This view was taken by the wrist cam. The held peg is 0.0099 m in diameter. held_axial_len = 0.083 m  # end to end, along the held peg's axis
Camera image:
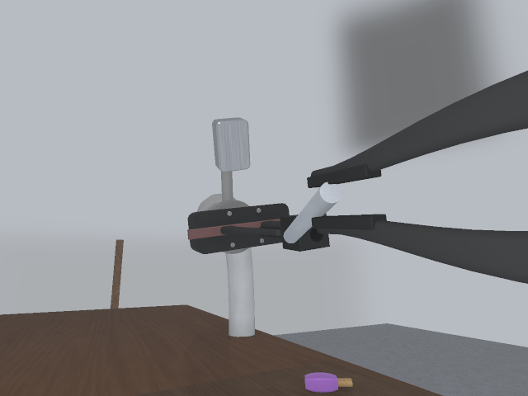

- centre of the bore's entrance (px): [317, 234]
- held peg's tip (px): [290, 236]
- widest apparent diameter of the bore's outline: 15 px
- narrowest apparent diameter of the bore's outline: 13 px
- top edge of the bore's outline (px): [317, 226]
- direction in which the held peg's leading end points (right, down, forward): [-0.13, 0.34, 0.93]
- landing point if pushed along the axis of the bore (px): [289, 236]
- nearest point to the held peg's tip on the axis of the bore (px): [318, 234]
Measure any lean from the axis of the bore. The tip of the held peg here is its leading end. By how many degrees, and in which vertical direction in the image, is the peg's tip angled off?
14° down
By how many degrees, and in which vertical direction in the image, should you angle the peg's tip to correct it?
14° up
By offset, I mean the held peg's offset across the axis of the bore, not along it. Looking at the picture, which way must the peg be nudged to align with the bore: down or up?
Up
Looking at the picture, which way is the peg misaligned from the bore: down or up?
Down
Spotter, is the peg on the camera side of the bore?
Yes
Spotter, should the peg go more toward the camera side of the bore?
No
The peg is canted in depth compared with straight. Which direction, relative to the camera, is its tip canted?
Away from the camera
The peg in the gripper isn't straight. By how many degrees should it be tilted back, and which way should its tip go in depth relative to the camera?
16°, tip toward the camera
